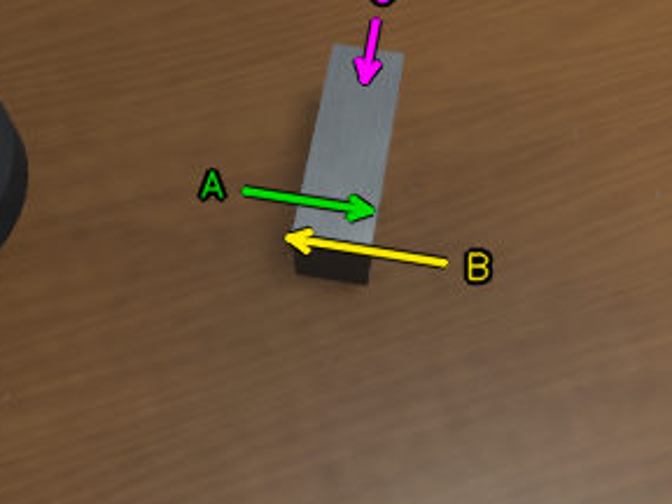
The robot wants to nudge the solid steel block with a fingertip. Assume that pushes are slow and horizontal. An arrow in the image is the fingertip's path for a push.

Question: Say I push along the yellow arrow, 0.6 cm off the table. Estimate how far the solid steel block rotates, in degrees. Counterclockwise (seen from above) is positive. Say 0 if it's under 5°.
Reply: -40
